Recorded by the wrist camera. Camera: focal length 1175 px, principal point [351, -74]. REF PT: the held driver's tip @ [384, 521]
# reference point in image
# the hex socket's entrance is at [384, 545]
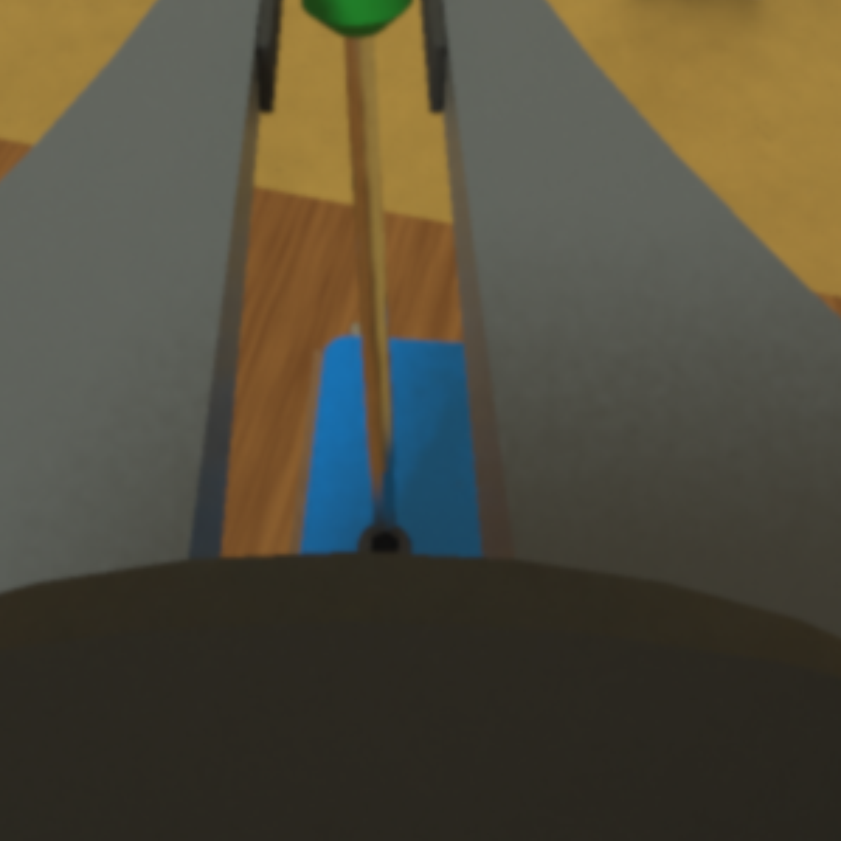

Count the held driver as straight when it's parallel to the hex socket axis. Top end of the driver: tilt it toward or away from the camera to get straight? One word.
toward
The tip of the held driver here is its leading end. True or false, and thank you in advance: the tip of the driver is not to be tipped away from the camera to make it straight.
False
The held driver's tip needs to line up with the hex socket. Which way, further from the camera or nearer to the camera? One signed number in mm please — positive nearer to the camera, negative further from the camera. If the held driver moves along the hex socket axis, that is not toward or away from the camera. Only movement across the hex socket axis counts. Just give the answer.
3
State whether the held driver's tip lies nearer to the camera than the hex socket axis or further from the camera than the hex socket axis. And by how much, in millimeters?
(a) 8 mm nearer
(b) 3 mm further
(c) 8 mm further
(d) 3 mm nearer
b
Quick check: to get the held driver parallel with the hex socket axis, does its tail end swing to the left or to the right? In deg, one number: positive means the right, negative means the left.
3.4
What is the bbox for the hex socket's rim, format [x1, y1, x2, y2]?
[370, 531, 399, 560]
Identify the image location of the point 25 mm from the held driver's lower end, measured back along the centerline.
[376, 366]
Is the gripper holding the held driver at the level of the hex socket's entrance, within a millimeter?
Yes
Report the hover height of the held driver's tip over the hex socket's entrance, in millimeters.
0 mm
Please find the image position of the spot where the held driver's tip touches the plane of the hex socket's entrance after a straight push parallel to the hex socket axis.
[384, 523]
